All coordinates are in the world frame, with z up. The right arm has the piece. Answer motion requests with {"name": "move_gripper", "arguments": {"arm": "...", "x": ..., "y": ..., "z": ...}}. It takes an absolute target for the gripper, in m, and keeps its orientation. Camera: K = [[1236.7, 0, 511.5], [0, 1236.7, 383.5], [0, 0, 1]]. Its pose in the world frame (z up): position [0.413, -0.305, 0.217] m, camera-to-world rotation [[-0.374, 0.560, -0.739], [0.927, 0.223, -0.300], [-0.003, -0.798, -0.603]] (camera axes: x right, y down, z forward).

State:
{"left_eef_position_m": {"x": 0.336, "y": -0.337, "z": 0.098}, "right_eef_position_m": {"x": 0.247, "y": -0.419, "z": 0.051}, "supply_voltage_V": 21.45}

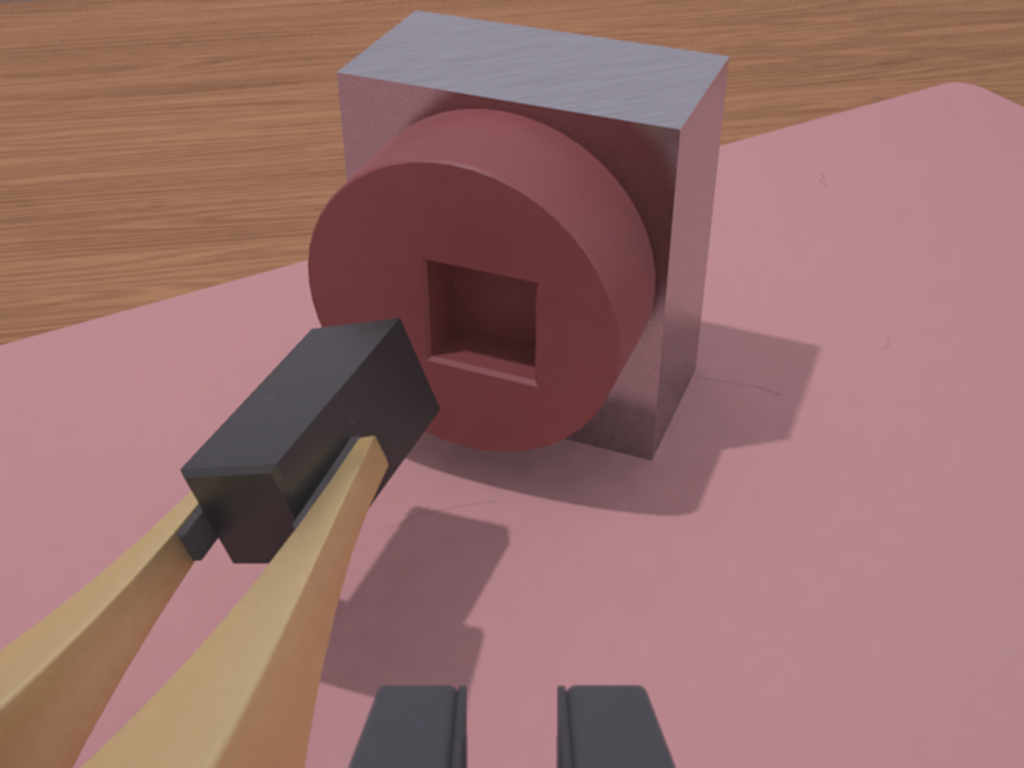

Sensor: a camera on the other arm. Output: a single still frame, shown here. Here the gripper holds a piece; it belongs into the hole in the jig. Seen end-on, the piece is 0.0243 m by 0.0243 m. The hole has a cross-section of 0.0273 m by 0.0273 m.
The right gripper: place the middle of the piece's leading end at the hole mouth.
{"name": "move_gripper", "arguments": {"arm": "right", "x": 0.225, "y": -0.404, "z": 0.052}}
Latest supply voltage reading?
21.45 V
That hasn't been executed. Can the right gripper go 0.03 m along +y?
{"name": "move_gripper", "arguments": {"arm": "right", "x": 0.247, "y": -0.389, "z": 0.051}}
